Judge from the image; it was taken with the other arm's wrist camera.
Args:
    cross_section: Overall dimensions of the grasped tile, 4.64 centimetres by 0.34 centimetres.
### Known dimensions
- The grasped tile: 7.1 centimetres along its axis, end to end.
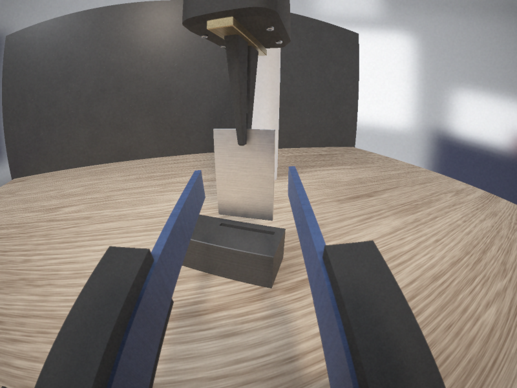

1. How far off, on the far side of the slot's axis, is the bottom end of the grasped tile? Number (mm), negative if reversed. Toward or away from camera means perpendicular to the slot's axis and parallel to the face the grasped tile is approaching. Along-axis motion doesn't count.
+3
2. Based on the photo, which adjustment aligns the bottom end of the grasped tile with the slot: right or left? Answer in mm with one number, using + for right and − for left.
+1
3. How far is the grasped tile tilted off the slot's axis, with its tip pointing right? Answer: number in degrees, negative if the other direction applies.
+1.0
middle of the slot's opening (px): x=246, y=228
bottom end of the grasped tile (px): x=245, y=216
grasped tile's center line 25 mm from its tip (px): x=244, y=188
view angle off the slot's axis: 60.4°
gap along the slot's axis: 10 mm
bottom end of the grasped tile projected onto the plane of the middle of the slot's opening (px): x=245, y=226
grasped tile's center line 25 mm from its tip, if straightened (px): x=245, y=188
